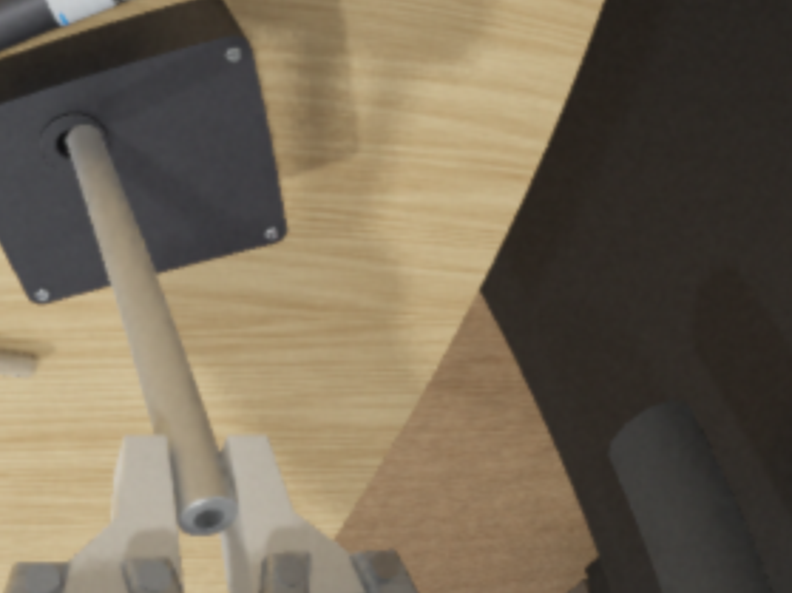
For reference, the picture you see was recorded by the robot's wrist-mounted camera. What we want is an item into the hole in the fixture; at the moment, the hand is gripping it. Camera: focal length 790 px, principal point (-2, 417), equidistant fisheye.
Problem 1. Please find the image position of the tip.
(84, 140)

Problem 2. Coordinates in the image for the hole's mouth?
(74, 144)

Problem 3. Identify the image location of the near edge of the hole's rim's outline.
(72, 130)

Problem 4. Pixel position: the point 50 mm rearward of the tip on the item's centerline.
(117, 233)

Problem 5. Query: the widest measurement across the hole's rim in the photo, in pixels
35 px

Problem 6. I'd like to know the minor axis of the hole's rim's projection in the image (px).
29 px

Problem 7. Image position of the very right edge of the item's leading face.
(101, 137)

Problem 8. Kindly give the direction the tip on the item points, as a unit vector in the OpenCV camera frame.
[-0.06, -0.70, 0.71]

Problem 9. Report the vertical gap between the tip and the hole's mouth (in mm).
6.6 mm

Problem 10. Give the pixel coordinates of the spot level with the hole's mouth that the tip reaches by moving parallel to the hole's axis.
(82, 127)

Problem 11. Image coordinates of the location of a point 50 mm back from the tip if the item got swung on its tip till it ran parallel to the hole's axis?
(102, 257)

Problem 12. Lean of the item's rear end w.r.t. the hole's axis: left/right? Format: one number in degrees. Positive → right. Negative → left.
5

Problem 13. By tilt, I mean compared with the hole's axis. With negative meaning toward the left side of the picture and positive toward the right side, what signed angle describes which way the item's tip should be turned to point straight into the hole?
+5°

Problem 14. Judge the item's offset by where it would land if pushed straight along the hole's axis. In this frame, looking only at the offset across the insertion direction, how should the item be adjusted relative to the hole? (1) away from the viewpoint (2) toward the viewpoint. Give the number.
1

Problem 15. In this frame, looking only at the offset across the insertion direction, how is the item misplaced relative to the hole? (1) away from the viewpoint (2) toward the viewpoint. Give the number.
2

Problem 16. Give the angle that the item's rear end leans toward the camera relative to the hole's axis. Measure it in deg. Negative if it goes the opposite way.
7

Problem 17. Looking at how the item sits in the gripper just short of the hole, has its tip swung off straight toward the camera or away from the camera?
Its tip has swung 7° away from the camera.

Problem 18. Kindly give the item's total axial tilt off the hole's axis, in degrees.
9°
